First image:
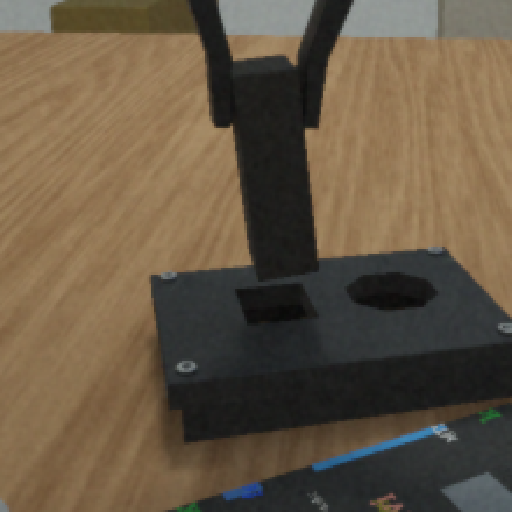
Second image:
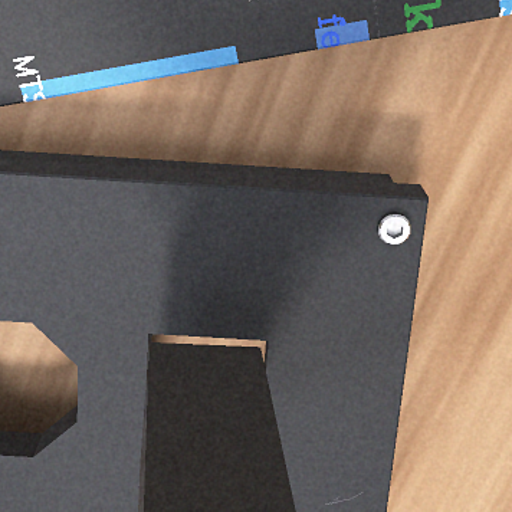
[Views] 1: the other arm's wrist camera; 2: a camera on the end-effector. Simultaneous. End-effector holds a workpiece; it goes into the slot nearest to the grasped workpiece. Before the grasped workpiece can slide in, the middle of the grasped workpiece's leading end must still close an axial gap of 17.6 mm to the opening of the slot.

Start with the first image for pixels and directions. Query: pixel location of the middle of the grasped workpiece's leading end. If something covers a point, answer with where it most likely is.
[283, 262]

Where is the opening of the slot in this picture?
[275, 302]

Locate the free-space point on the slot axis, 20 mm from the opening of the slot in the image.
[274, 242]

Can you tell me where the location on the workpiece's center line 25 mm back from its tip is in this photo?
[273, 181]

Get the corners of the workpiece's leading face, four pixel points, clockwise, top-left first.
[251, 253], [304, 245], [317, 271], [260, 281]

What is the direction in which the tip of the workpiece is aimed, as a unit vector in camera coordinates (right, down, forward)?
[0.08, 0.94, 0.33]

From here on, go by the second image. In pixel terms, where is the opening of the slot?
[204, 402]

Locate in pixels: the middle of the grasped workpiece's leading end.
[199, 404]

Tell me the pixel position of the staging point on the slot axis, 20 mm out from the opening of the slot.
[199, 471]

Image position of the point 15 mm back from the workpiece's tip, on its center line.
[203, 464]

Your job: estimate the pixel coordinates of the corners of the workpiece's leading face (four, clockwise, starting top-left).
[152, 343], [256, 348], [243, 462], [143, 459]

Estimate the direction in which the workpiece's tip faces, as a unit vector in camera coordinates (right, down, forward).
[-0.09, -0.30, 0.95]

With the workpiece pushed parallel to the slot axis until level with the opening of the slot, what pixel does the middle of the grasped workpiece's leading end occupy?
[204, 350]

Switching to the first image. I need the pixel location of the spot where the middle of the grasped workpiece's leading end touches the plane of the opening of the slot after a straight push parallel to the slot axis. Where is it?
[284, 317]

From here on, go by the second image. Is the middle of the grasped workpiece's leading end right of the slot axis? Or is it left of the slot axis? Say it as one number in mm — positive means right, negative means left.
-0.9

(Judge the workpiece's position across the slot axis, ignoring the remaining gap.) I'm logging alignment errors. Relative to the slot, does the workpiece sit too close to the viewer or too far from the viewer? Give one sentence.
It sits too close to the viewer.

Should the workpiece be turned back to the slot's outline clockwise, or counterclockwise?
counterclockwise
